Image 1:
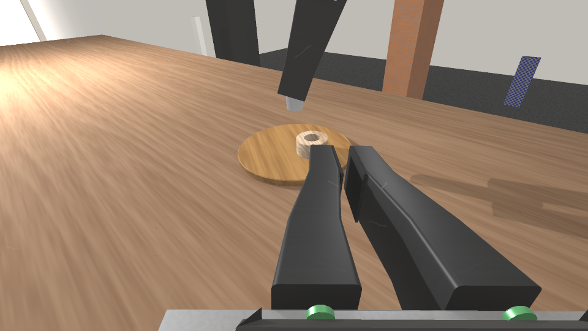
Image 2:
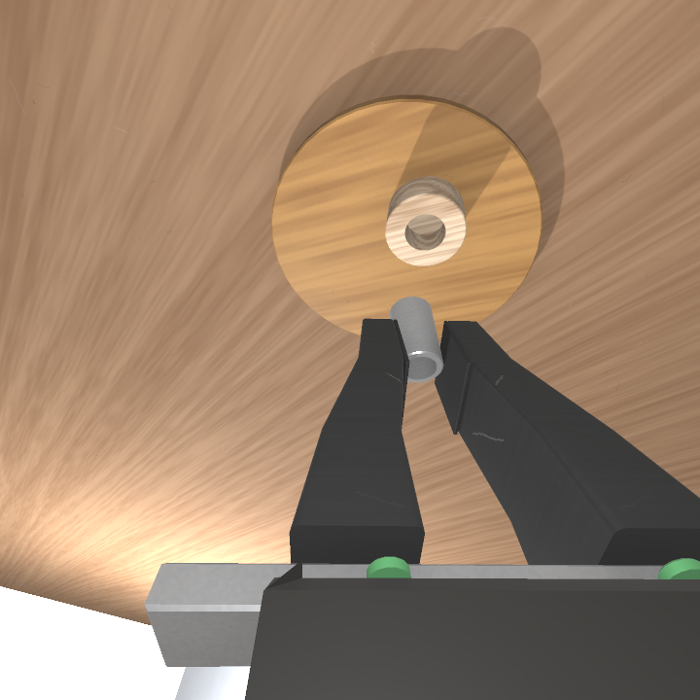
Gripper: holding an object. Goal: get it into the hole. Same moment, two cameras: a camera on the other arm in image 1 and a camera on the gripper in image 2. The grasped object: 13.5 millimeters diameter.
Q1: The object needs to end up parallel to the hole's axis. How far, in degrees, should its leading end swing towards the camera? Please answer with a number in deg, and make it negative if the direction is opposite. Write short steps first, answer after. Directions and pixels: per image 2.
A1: Leading end at (410, 313)
20 mm back along its center line: (418, 358)
If it were straight, that would be at (408, 358)
The difference has a component of 0.7 px further from the camera
At about 2.37 px/mm, that's 0.7 / 2.37 = 0.3 mm
Its back end leans asin(0.3 / 20) = 1° that way, so its leading end points nearer to the camera
Answer: -1
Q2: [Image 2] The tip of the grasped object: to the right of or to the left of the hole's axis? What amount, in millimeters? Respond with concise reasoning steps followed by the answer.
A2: Leading end at (410, 313), hole at (425, 233)
Gap along the axis ≈ 26.2 mm
Pushed straight in, it lands at (412, 266)
Its miss has a component of 11.6 px to the left
Scale that way ≈ 2.86 px/mm
Offset = 11.6 / 2.86 = 4.1 mm
Answer: Left, 4.1 mm
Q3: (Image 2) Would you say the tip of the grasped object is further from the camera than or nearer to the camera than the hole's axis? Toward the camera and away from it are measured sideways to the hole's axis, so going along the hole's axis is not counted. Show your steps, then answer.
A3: Image 2: leading end at (410, 313), hole at (425, 233)
Image 1: leading end at (295, 107), hole at (312, 137)
Let g be the gap along the axis, d the offset away from image 2's camera, and s the offset to the right in image 2
s ≈ -4.1 mm
In image 2 it looks 24.6 mm out along the axis: 0.5 g + 0.87 d + 0.02 s = 24.6
In image 1 it looks 24.6 mm out along the axis: 0.89 g - 0.04 d - 0.45 s = 24.6
Solving: g = 26.2 mm, d = 13.3 mm
Answer: Further
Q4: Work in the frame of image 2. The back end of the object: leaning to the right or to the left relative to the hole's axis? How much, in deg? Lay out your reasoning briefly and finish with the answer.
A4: Leading end at (410, 313)
20 mm back along its center line: (418, 358)
If it were straight, that would be at (408, 358)
The difference has a component of 9.7 px to the right
At about 3.51 px/mm, that's 9.7 / 3.51 = 2.8 mm
Its back end leans asin(2.8 / 20) = 8° that way, so its leading end points to the left
Answer: Right, 8°
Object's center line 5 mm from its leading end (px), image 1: (294, 101)
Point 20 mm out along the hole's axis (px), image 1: (312, 115)
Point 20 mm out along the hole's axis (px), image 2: (424, 266)
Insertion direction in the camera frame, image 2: [0.13, -0.72, 0.69]
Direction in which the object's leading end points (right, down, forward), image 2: [-0.01, -0.72, 0.69]
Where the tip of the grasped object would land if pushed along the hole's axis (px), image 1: (296, 136)
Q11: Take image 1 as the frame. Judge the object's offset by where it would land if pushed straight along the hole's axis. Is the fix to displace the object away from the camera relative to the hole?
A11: No
